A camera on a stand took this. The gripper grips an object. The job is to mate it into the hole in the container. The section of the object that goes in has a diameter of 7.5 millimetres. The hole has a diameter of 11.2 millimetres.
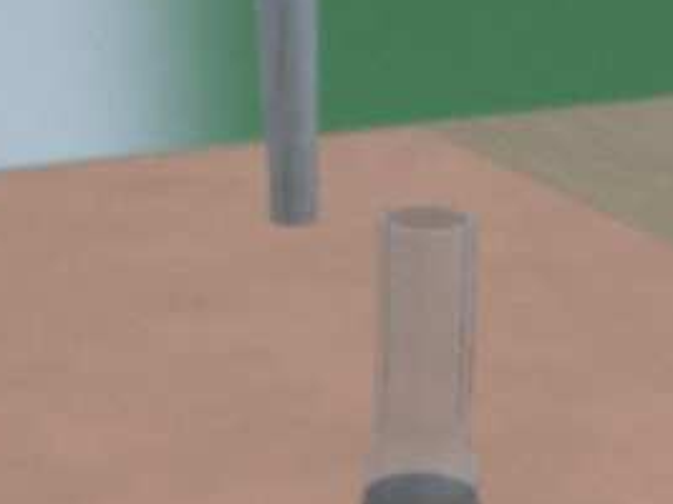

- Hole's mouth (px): [426, 217]
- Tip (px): [293, 219]
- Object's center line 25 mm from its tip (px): [287, 13]
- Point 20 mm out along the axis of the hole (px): [430, 66]
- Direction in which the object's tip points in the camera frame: [-0.01, 0.86, 0.50]
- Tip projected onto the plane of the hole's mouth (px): [294, 251]
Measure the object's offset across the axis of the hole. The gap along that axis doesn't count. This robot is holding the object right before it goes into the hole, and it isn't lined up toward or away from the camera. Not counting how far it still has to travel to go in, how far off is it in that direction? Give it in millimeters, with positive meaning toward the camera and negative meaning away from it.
+15.3 mm
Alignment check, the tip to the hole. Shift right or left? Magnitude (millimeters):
Right, 17.5 mm
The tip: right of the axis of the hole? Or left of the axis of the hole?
Left
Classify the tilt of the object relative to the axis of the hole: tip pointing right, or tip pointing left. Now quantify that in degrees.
Right, 1°
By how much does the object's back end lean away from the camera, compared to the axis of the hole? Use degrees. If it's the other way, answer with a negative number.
-1
